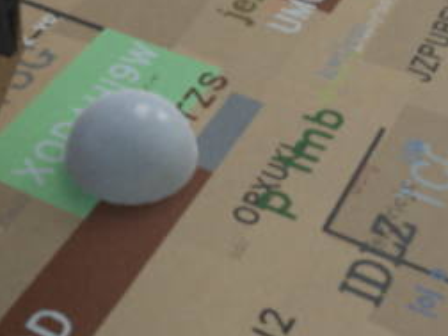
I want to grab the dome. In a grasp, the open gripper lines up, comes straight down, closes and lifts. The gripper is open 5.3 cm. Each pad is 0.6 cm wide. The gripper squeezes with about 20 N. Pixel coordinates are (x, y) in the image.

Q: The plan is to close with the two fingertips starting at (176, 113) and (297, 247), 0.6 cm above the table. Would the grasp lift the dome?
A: No.
